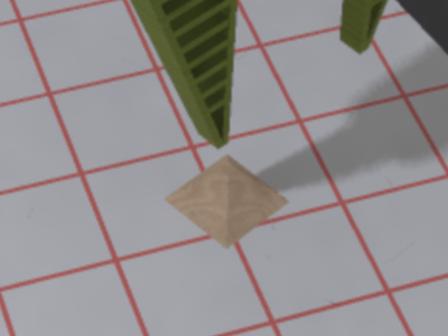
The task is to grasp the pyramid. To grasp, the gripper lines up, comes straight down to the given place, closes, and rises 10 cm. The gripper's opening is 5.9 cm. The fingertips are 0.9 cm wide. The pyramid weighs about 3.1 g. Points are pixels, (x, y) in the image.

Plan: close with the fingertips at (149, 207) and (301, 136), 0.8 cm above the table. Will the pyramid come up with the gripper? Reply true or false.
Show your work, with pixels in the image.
Way in: clear.
The fingers overlap it by 0.7 cm from their tips.
They meet a corner or a slope.
That's too steep for friction to hold.
Answer: false
